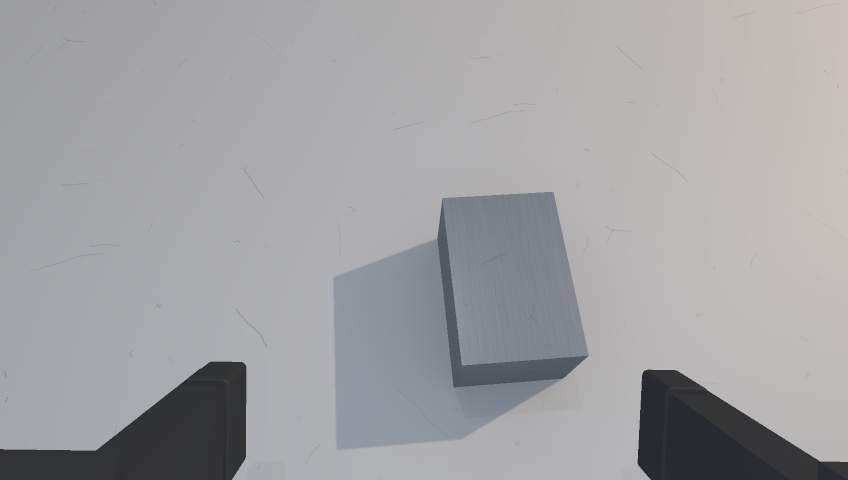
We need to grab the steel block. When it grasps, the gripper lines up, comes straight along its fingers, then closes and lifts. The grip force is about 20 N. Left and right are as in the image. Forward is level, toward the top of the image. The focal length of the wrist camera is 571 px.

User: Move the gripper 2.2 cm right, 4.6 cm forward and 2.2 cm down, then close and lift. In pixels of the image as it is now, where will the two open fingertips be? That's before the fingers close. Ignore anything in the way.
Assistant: (352, 277) and (657, 284)

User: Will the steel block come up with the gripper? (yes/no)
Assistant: yes

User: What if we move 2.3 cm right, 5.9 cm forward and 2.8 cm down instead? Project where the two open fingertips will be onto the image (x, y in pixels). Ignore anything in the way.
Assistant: (357, 249) and (645, 255)

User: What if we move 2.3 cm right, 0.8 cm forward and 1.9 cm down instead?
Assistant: (347, 393) and (686, 399)

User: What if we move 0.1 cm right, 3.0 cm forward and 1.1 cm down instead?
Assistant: (274, 311) and (612, 318)
